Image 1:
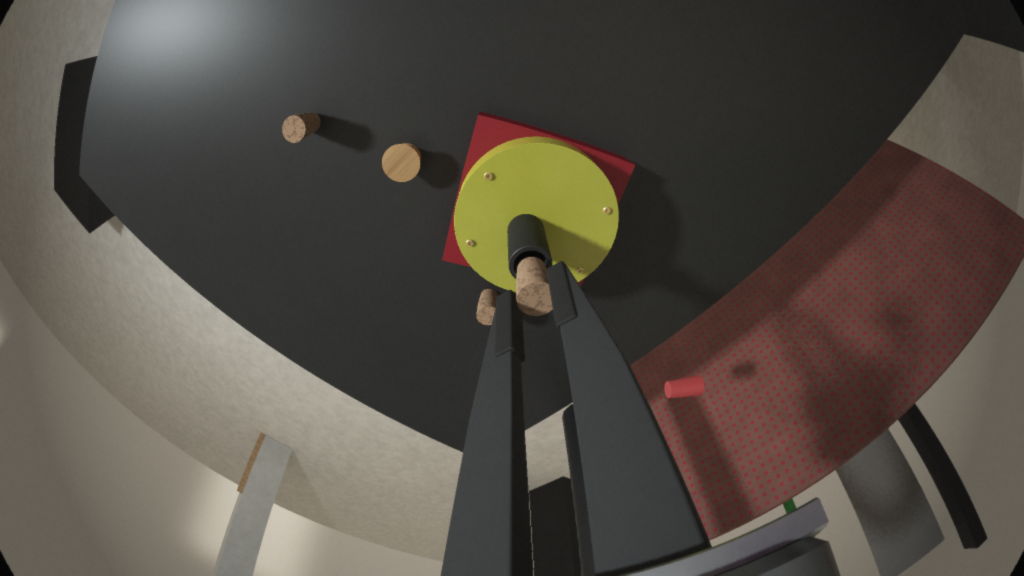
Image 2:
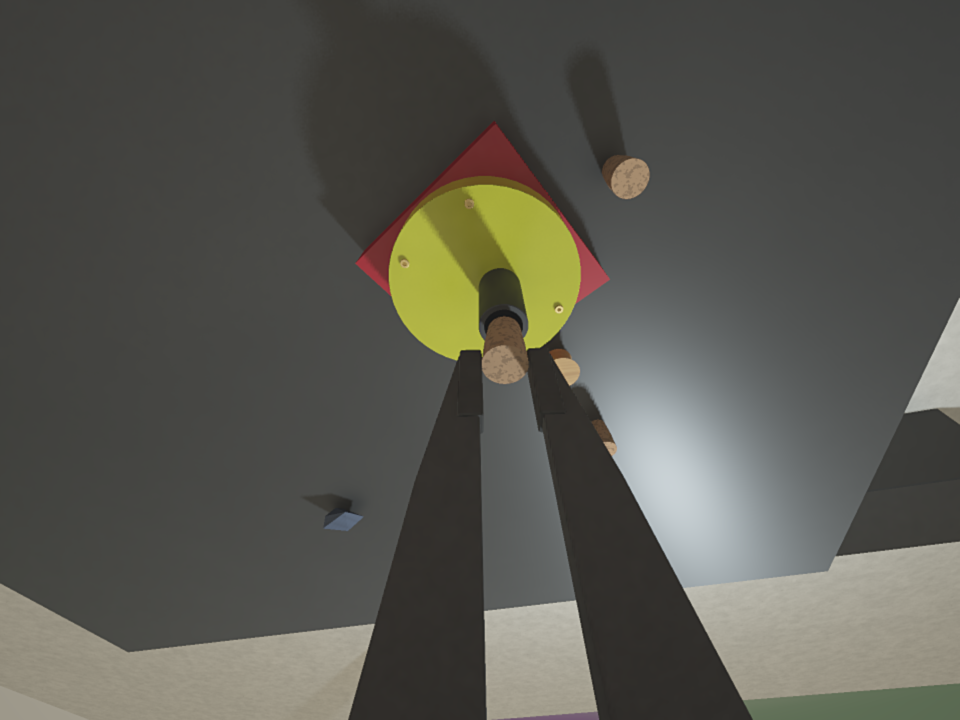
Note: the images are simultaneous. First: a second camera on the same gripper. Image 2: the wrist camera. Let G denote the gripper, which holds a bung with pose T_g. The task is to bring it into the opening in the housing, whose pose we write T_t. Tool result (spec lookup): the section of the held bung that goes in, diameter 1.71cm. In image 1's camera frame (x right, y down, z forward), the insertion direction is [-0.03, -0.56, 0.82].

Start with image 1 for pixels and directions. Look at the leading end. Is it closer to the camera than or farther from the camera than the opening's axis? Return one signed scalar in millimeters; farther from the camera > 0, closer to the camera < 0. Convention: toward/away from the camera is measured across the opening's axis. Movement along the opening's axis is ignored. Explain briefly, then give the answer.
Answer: Image 1: leading end at (531, 269), opening at (530, 265)
Image 2: leading end at (504, 330), opening at (503, 327)
Let g be the gap along the axis, d the offset away from image 1's camera, and s the offset to the right in image 1
s ≈ 0.0 mm
In image 1 it looks 1.8 mm out along the axis: 0.52 g + 0.86 d = 1.8
In image 2 it looks 1.7 mm out along the axis: 0.5 g - 0.74 d - 0.44 s = 1.7
Solving: g = 3.4 mm, d = 0.0 mm
Final answer: 0.0
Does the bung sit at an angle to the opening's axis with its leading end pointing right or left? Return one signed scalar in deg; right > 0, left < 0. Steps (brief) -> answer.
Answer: Leading end at (531, 269)
20 mm back along its center line: (535, 291)
If it were straight, that would be at (534, 292)
The difference has a component of 1.6 px right
At about 2.22 px/mm, that's 1.6 / 2.22 = 0.7 mm
Its rear end leans asin(0.7 / 20) = 2° that way, so its leading end points left
Final answer: -2
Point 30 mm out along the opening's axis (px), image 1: (535, 301)
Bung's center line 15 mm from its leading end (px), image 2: (504, 349)
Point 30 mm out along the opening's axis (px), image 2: (507, 366)
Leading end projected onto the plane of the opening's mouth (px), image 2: (503, 326)
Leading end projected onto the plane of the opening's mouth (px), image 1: (530, 265)
